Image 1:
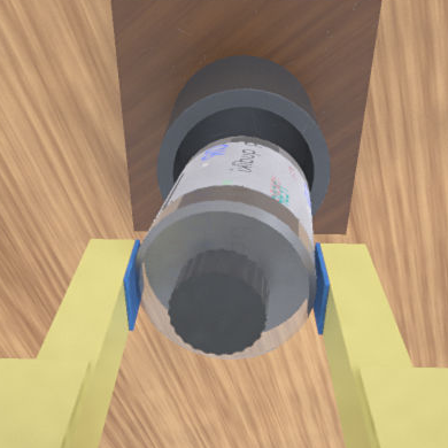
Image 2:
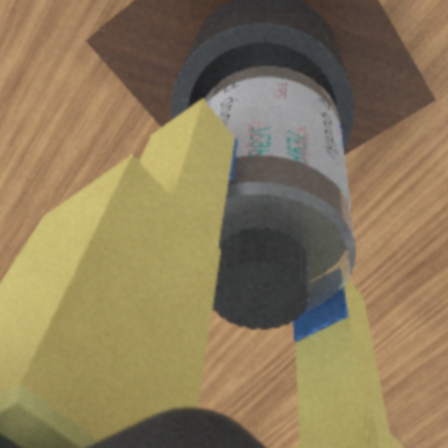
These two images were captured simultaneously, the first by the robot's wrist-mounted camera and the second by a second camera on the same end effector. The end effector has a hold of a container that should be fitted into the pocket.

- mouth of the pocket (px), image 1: [243, 176]
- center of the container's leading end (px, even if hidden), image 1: [243, 200]
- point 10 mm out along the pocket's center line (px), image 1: [243, 187]
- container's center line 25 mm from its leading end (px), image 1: [236, 227]
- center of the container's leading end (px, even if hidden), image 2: [268, 129]
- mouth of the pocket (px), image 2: [262, 117]
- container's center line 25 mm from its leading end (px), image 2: [266, 171]
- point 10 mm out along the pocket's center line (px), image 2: [261, 128]
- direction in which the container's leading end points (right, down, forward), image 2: [0.04, -0.65, 0.76]
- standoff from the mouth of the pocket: 14.4 mm
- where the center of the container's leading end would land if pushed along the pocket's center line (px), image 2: [269, 113]
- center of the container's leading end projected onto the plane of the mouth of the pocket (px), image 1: [242, 183]

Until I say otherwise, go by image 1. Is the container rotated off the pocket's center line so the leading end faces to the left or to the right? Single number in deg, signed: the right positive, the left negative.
5.1

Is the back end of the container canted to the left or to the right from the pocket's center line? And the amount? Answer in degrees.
5.1° left

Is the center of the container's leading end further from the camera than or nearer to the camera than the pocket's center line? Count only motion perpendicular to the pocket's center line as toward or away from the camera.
further

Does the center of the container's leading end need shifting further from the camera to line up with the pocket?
no

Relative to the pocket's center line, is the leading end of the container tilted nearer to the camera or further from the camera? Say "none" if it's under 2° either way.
further

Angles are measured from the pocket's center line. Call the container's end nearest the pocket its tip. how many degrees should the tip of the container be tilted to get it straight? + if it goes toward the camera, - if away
+5.5°

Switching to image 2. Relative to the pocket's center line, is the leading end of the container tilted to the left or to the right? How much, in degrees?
0.9° right
